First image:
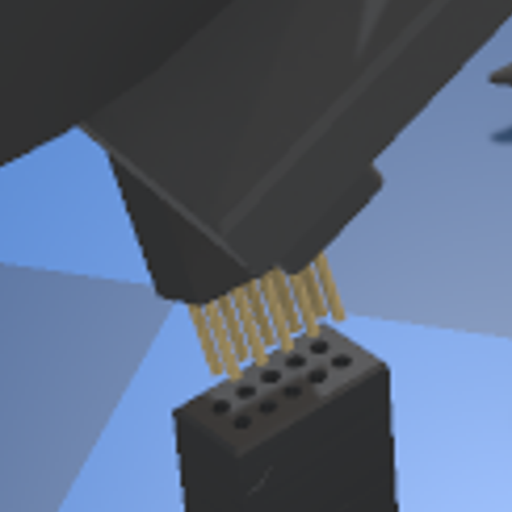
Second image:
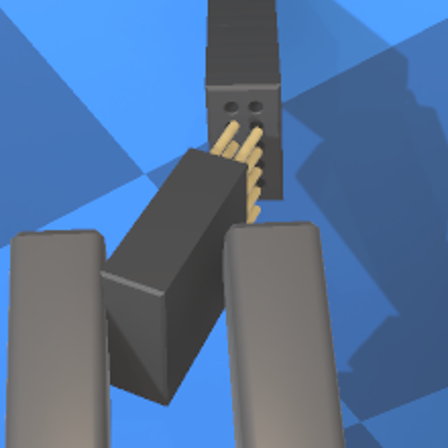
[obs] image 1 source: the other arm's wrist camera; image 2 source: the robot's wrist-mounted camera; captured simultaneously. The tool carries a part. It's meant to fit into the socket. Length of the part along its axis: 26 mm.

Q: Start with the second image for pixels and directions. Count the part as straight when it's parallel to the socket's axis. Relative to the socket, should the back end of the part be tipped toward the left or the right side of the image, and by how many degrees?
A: Toward the right side, 23 degrees
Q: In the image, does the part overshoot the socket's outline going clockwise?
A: Yes.
